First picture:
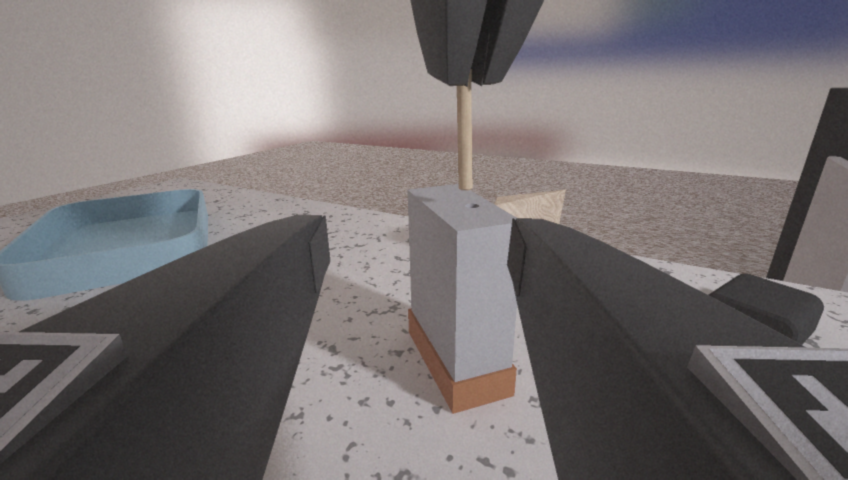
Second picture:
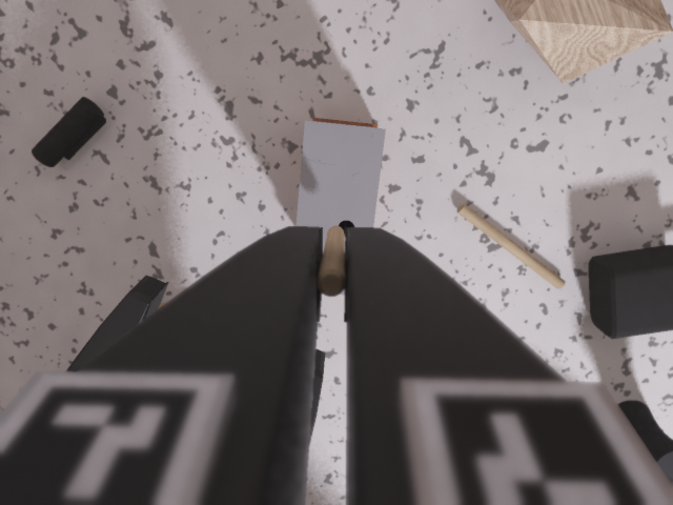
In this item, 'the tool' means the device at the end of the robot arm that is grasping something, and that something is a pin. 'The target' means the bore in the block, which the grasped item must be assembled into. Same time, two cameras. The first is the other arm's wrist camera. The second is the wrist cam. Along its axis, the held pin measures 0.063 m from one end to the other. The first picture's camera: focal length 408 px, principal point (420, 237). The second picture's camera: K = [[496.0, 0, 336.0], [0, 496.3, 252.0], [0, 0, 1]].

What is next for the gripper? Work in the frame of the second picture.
Tilt the pin's rear end 4° down in the image, pivoting on its tip. Shift the pin 3 mm right. Then slide it straight in.
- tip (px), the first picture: (465, 189)
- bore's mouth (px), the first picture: (472, 205)
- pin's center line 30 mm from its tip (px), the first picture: (464, 104)
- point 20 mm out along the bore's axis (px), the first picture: (473, 153)
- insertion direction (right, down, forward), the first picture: [0.02, 0.93, 0.38]
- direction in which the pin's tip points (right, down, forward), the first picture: [0.05, 0.95, 0.31]
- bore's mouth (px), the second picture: (346, 228)
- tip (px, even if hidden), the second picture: (335, 233)
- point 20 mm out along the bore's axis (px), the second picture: (346, 243)
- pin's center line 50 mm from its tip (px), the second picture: (332, 268)
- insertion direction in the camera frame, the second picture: [0.01, -0.25, 0.97]
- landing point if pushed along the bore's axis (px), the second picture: (336, 229)
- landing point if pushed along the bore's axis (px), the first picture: (465, 207)

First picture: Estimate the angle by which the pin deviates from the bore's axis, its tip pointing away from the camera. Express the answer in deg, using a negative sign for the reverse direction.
-4

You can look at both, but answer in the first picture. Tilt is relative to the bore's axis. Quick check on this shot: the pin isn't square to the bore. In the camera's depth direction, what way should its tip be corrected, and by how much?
Away from the camera, 4°
